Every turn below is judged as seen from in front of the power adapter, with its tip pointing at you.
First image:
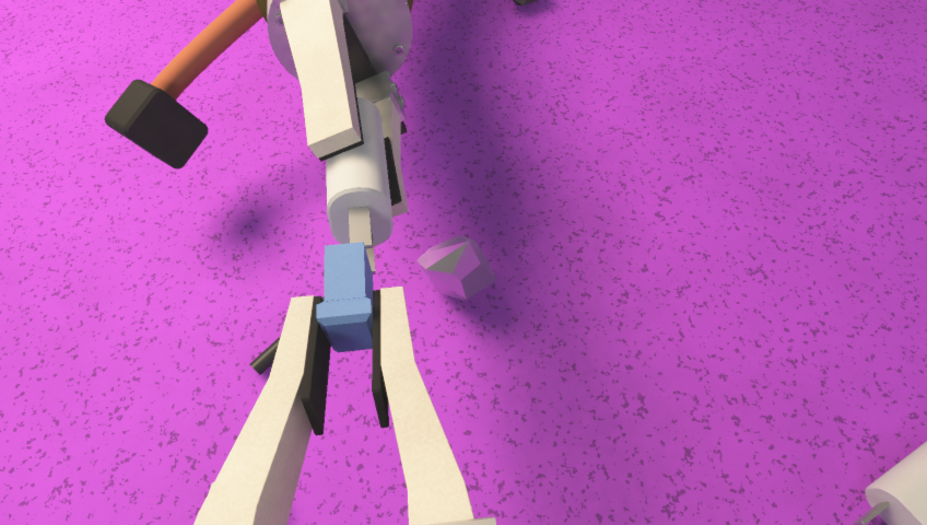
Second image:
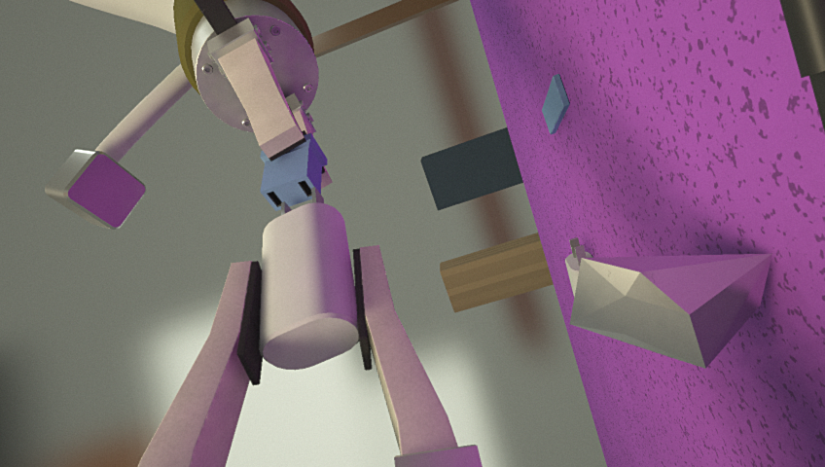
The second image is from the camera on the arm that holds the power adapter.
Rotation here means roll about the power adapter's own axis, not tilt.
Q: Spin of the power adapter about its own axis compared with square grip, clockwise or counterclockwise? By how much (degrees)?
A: 21° clockwise
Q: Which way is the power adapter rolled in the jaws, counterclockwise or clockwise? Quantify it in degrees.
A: 21° clockwise
